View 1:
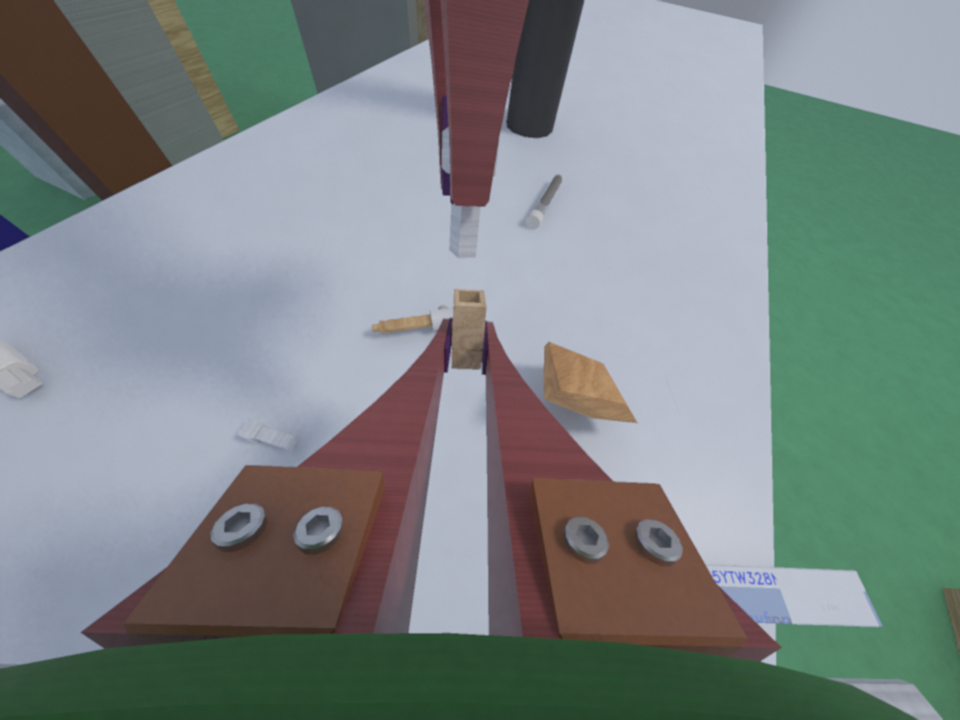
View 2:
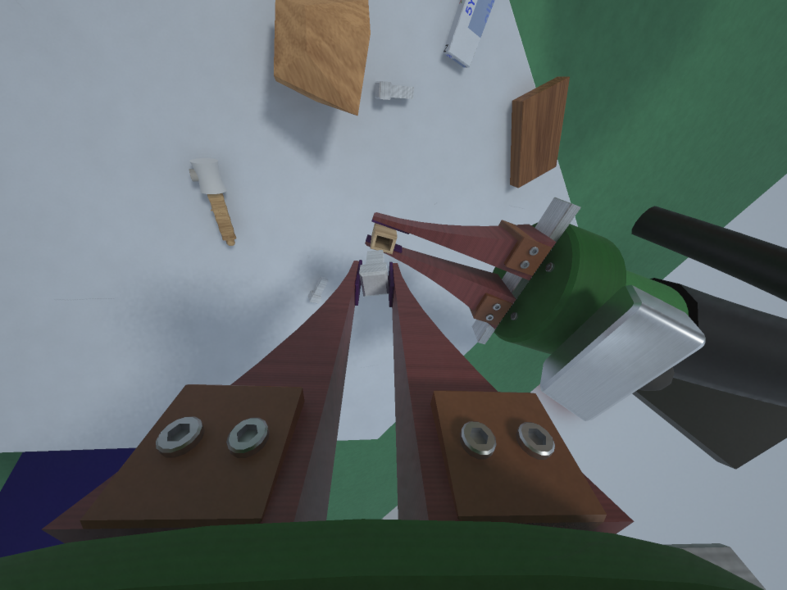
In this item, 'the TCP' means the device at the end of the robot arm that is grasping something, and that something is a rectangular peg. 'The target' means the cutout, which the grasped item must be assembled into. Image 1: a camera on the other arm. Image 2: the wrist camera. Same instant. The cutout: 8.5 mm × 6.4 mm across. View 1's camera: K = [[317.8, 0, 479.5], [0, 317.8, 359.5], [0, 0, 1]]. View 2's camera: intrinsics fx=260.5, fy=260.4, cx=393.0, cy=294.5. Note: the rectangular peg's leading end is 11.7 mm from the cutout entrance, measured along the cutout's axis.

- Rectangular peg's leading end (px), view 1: x=462, y=254
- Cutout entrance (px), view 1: x=469, y=296
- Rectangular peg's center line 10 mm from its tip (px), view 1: x=464, y=217
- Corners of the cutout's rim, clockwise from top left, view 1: x=459, y=290, x=479, y=291, x=480, y=303, x=459, y=301
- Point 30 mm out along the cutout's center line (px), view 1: x=476, y=185
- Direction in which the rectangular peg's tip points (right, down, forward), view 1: [-0.10, 0.81, 0.57]
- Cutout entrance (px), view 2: x=383, y=243
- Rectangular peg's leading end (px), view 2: x=375, y=255
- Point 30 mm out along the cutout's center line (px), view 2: x=383, y=269
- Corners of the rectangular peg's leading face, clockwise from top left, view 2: x=367, y=251, x=382, y=249, x=384, y=260, x=368, y=261
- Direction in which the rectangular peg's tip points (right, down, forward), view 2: [-0.05, -0.51, 0.86]
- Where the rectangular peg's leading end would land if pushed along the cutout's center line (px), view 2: x=376, y=246
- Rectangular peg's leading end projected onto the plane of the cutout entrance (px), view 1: x=460, y=291

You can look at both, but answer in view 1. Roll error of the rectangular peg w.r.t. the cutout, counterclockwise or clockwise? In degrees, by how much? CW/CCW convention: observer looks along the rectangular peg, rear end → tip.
21.7° counterclockwise

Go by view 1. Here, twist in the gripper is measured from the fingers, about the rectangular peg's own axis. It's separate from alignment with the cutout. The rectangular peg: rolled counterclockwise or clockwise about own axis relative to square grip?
Counterclockwise

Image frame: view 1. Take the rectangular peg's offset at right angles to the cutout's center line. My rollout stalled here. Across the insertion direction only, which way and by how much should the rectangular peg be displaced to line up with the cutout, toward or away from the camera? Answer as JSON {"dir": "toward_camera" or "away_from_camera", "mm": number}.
{"dir": "toward_camera", "mm": 3.1}

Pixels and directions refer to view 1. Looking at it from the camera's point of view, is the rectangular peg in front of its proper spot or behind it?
behind
